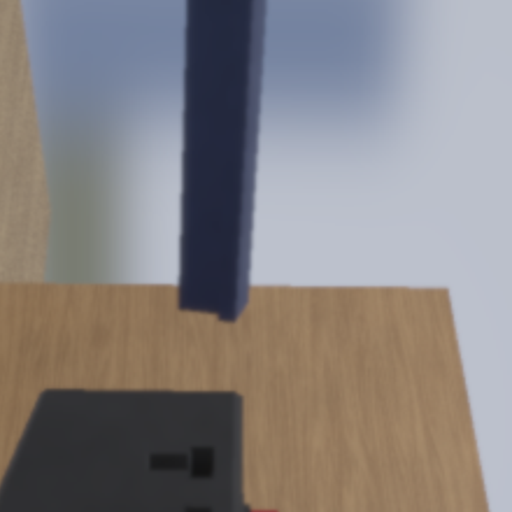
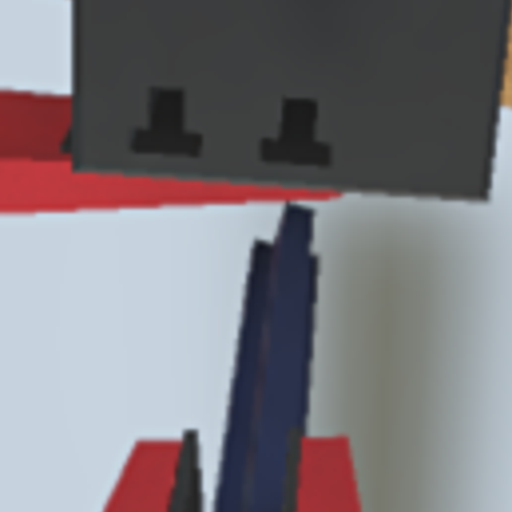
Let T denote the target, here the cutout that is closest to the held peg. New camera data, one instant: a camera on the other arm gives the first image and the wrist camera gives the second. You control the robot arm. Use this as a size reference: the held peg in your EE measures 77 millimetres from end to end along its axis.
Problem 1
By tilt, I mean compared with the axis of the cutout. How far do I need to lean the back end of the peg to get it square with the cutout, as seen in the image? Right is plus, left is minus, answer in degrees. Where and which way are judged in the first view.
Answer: -2°
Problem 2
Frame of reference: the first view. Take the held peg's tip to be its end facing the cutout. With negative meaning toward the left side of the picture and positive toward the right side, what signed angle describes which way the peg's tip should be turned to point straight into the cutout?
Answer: +2°
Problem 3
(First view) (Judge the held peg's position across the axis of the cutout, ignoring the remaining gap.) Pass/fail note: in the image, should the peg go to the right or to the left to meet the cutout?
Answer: To the left
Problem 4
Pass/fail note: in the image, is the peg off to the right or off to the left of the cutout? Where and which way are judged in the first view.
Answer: Off to the right
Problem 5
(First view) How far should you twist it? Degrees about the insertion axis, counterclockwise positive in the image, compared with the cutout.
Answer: +12
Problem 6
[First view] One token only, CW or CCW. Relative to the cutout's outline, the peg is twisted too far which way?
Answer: CW
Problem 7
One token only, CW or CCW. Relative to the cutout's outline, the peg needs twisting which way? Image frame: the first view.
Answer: CCW
